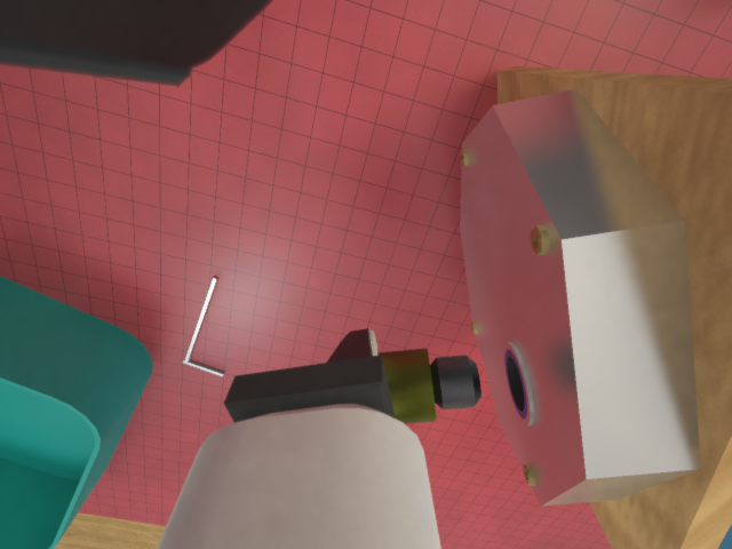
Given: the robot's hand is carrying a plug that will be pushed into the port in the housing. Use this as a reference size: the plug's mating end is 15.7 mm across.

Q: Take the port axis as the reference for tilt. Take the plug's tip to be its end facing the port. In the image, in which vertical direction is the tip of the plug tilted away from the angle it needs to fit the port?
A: Down
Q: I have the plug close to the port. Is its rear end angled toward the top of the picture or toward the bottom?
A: Top
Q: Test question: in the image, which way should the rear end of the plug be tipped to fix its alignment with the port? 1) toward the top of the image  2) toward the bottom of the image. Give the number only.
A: 2
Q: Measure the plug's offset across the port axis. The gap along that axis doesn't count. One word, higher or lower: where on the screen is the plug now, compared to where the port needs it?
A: higher
